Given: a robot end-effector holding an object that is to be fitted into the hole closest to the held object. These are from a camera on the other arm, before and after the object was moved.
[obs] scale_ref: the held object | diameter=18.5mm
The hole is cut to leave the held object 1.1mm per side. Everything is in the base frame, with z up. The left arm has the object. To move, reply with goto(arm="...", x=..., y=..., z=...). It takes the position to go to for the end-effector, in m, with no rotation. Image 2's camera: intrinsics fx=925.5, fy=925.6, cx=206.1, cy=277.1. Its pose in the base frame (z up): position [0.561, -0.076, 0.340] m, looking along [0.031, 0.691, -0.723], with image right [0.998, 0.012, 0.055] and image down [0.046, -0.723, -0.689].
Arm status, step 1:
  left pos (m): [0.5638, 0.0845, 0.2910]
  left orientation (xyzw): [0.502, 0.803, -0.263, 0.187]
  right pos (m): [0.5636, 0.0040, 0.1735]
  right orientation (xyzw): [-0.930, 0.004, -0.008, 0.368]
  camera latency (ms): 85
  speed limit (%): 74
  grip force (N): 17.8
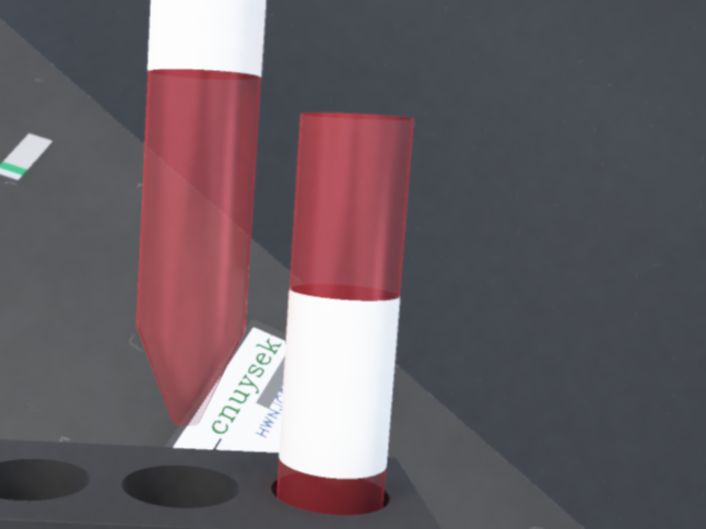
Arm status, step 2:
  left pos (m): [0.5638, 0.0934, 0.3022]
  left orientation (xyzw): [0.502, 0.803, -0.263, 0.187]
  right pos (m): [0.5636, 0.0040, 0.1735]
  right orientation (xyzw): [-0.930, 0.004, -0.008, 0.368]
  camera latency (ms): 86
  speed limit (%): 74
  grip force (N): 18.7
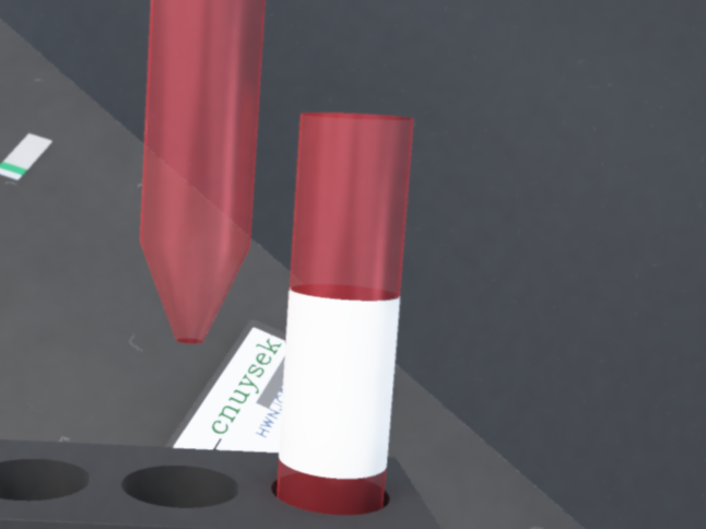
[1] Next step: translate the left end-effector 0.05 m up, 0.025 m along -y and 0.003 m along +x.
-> goto(arm="left", x=0.5668, y=0.0684, z=0.3522)
